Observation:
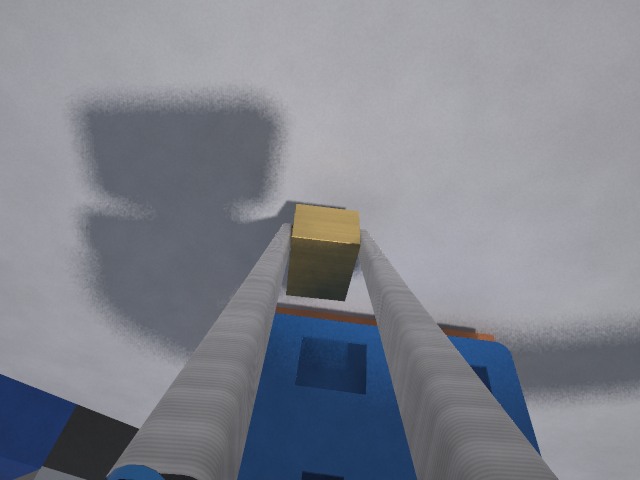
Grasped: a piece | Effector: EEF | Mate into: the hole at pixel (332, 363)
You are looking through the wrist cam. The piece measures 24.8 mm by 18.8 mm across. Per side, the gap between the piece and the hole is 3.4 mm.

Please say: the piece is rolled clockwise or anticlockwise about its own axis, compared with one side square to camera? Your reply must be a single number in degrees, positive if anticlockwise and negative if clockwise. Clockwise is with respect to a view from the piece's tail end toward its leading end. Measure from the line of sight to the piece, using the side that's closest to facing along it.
5
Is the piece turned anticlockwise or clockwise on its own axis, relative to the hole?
Anticlockwise
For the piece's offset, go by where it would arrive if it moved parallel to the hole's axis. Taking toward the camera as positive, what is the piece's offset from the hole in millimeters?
-17.6 mm
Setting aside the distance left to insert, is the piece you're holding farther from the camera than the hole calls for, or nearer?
Farther
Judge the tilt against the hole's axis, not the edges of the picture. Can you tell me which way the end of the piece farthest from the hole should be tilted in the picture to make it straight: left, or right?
Left
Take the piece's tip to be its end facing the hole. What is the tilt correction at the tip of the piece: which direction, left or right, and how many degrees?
Right, 3°
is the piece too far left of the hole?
yes
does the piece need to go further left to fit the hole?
no
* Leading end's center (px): (316, 281)
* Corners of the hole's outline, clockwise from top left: (302, 335), (366, 343), (366, 394), (294, 385)
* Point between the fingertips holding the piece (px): (324, 235)
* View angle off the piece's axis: 40°
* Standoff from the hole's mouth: 35.3 mm
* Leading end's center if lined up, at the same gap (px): (341, 319)
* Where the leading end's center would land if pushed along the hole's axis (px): (311, 327)
